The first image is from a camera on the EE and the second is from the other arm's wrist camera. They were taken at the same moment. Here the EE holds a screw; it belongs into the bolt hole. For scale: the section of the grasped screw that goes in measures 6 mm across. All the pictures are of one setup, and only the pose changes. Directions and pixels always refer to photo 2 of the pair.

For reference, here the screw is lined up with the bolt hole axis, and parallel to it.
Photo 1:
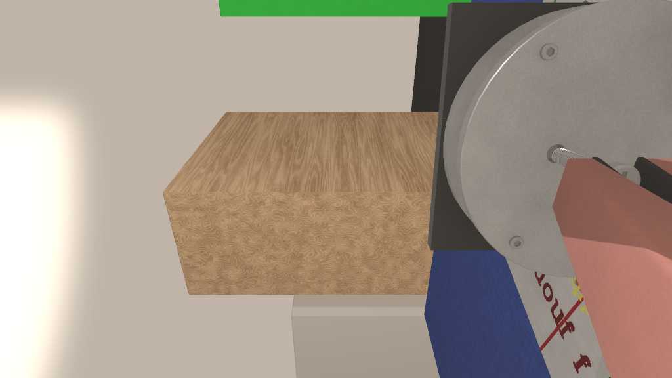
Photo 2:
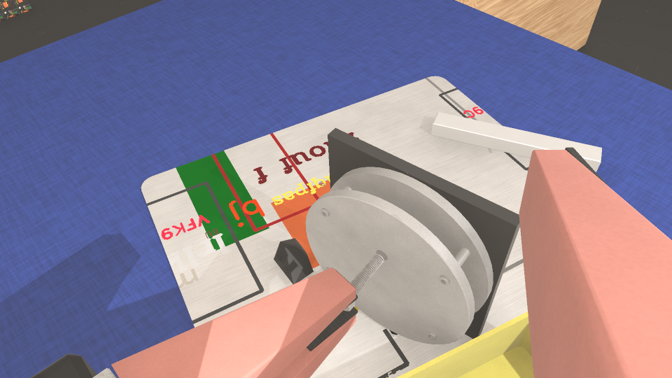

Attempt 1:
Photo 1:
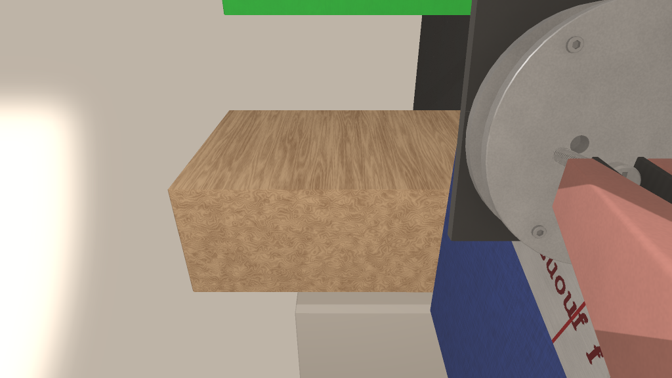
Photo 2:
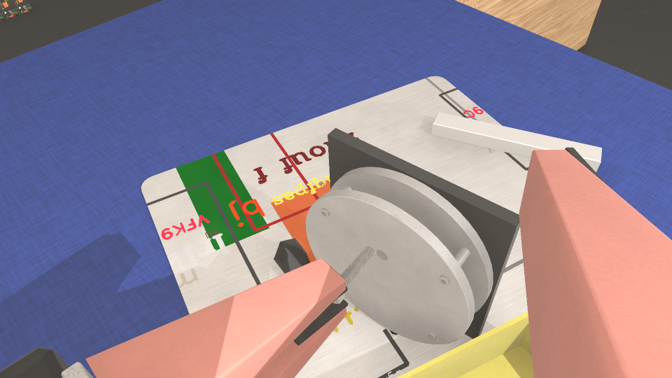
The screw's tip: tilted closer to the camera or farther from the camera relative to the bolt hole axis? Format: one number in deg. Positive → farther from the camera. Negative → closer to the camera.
0
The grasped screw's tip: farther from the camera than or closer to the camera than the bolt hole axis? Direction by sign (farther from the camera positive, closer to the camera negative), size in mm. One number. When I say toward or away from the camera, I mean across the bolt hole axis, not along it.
-9.2
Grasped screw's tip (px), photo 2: [371, 249]

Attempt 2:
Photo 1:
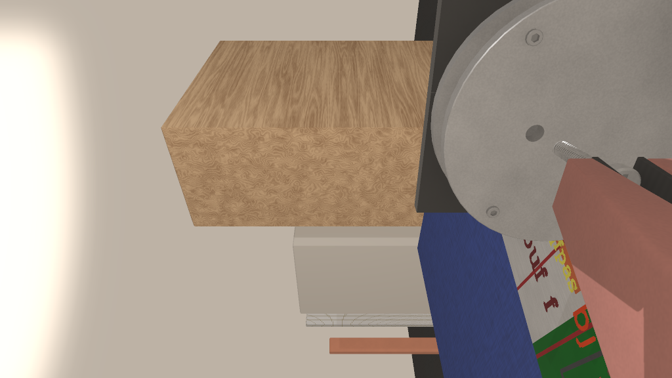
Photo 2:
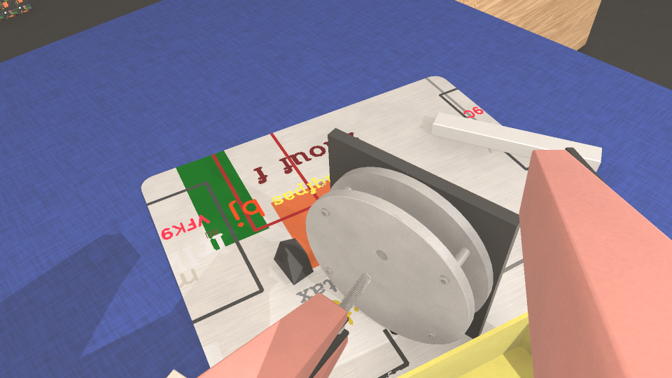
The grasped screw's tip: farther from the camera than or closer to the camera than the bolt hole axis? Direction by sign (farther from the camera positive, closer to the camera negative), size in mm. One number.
3.2
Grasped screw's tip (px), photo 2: [366, 276]

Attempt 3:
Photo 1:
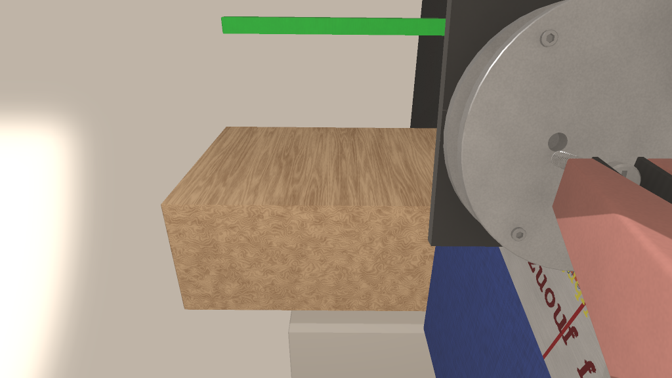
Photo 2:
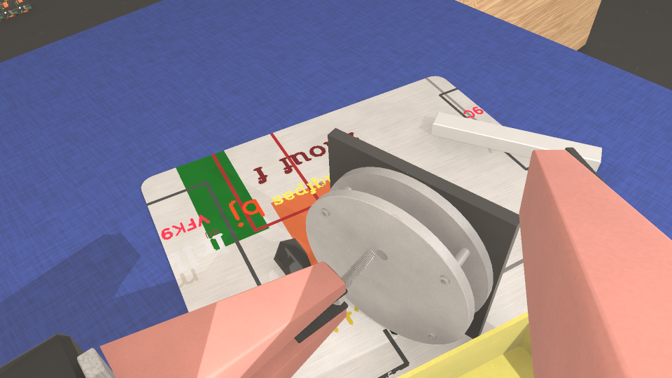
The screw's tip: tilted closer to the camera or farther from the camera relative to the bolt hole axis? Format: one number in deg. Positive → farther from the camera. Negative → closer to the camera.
0
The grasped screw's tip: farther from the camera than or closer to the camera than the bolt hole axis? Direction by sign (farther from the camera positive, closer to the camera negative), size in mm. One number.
2.2
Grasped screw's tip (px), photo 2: [370, 253]

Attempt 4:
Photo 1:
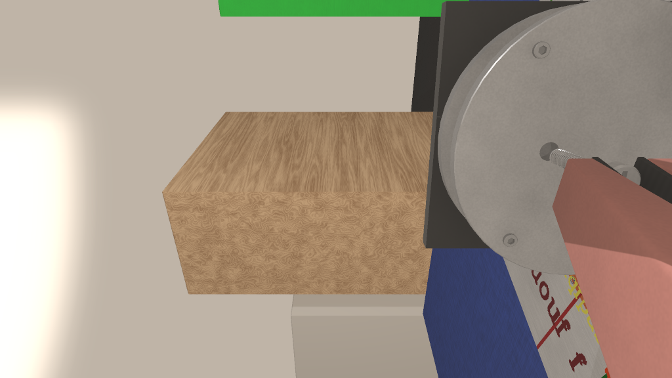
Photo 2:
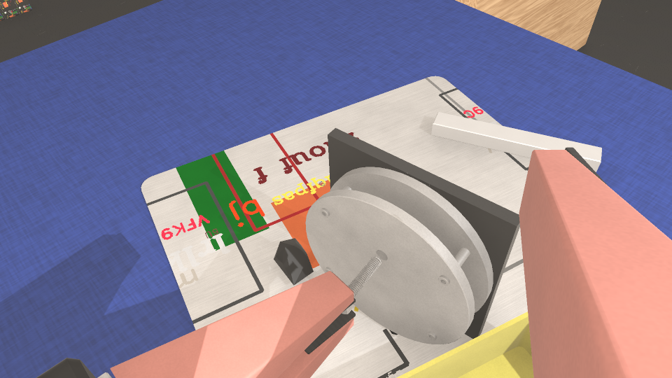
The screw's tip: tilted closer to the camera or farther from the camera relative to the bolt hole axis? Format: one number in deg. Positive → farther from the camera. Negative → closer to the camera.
-1
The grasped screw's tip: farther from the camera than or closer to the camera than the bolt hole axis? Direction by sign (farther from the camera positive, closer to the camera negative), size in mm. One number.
1.7
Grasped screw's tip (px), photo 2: [376, 260]

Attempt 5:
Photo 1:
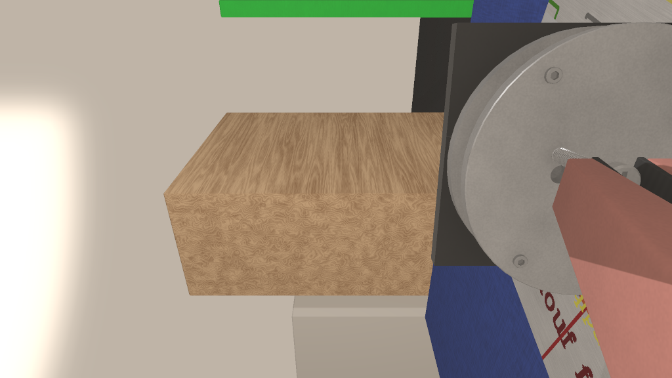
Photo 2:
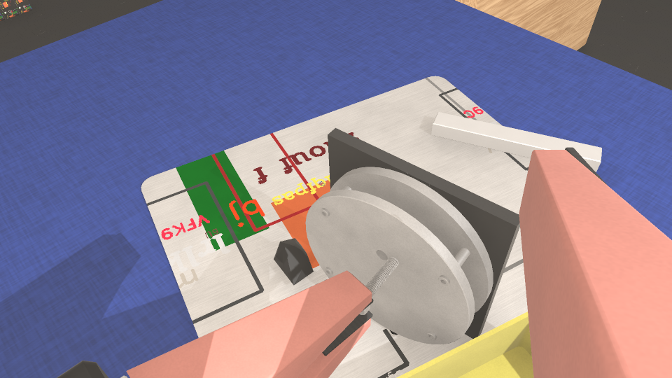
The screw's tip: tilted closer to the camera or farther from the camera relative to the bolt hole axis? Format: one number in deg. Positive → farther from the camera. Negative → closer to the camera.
0
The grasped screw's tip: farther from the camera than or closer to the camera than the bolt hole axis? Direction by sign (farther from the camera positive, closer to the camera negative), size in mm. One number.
-4.5
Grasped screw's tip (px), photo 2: [394, 260]
